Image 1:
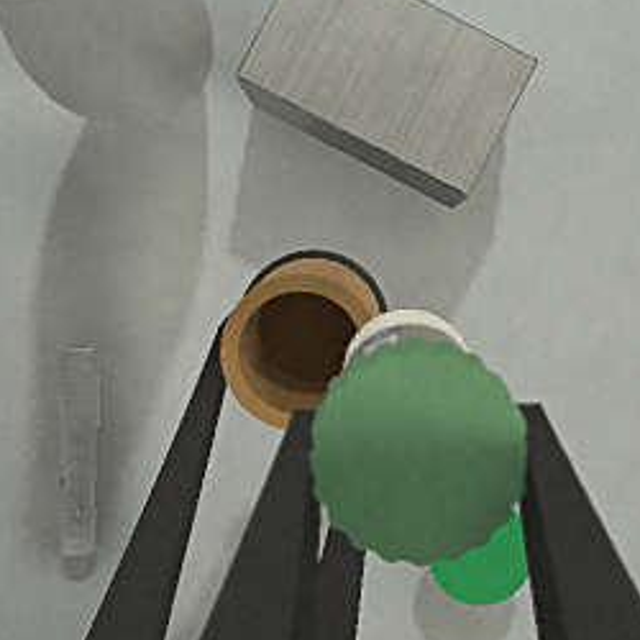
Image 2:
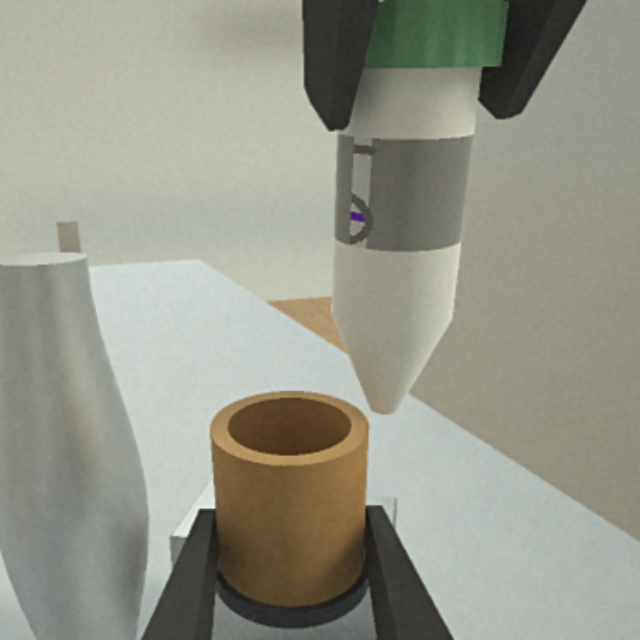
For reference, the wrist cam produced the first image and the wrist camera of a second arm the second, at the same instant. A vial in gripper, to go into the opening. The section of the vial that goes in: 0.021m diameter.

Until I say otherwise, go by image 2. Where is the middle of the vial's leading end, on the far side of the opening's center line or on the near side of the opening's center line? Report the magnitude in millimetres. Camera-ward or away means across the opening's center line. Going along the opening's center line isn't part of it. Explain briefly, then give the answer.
Tip at (383, 408), opening at (289, 424)
Gap along the axis ≈ 0.2 mm
Pushed straight in, it lands at (383, 409)
Its miss has a component of 17.1 px to the far side
Scale that way ≈ 2.45 px/mm
Offset = 17.1 / 2.45 = 7.0 mm
Answer: 7.0 mm to the far side
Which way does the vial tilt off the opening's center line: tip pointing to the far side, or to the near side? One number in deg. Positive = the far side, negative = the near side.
0
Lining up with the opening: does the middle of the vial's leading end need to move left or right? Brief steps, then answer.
Tip at (383, 408), opening at (289, 424)
Gap along the axis ≈ 0.2 mm
Pushed straight in, it lands at (383, 409)
Its miss has a component of 94.1 px right
Scale that way ≈ 5.41 px/mm
Offset = 94.1 / 5.41 = 17.4 mm
Answer: Left
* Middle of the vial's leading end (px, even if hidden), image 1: (404, 350)
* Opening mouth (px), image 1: (300, 353)
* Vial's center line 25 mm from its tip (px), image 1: (408, 381)
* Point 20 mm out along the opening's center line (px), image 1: (289, 375)
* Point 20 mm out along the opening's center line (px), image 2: (287, 320)
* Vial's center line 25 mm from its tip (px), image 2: (393, 279)
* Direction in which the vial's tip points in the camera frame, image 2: [0.01, 0.89, 0.46]
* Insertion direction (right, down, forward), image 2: [0.03, 0.89, 0.45]
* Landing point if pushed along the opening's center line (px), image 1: (404, 350)
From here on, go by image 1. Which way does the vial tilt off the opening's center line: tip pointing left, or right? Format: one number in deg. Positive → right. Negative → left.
-1
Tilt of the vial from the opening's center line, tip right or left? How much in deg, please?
1° left
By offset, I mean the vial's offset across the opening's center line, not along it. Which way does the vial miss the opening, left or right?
right
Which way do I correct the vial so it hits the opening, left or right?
left
